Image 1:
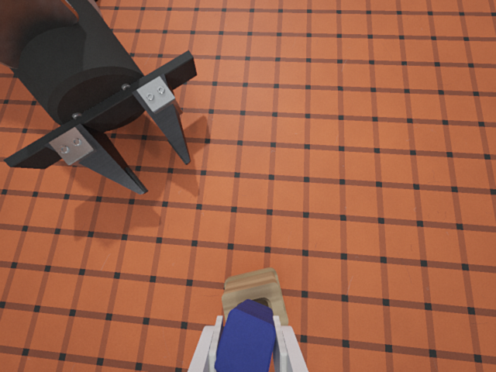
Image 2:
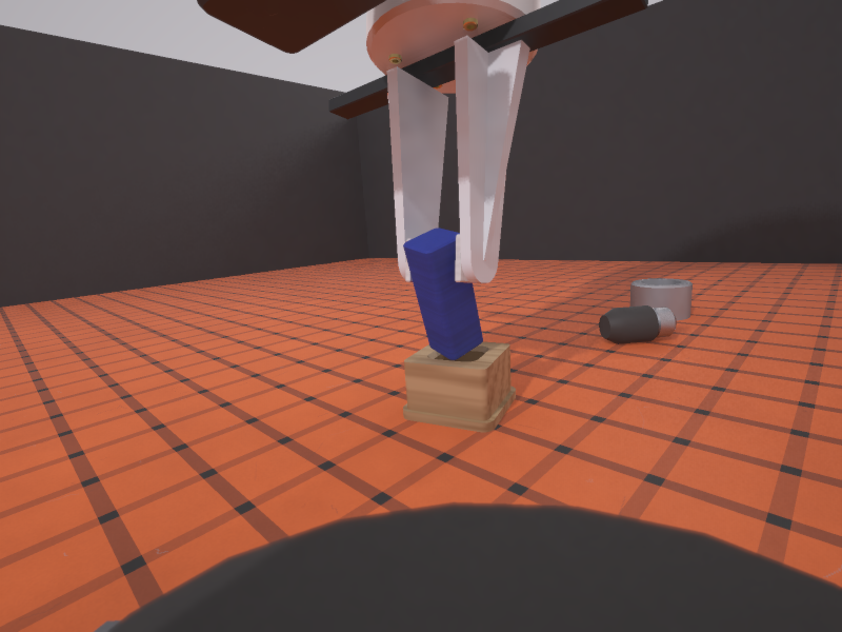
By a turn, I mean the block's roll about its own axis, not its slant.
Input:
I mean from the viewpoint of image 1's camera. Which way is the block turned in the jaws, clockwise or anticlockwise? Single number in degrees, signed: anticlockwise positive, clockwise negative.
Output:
-19
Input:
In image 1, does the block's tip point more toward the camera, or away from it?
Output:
away
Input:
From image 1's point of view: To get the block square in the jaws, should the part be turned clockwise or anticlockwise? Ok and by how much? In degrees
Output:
anticlockwise, 19°
